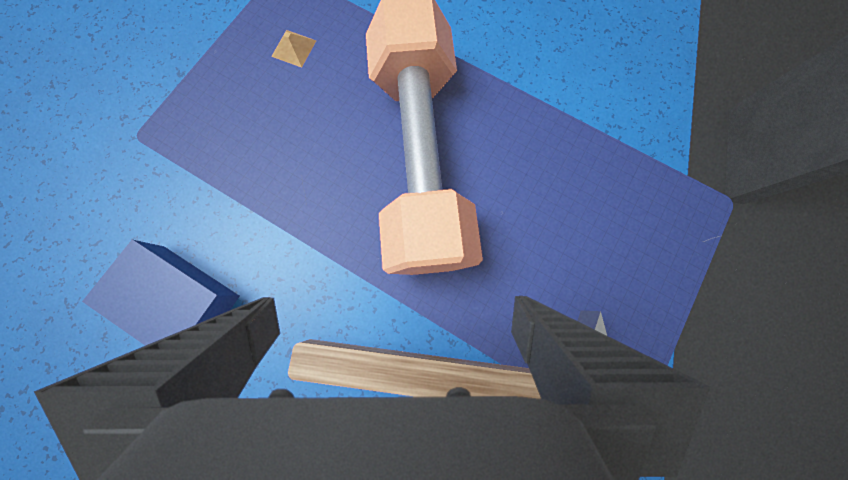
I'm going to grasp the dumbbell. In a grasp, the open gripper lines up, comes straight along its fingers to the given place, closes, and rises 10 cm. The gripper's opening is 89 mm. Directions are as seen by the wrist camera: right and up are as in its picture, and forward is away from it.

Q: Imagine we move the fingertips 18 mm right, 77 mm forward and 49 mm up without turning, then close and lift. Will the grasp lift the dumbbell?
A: No.
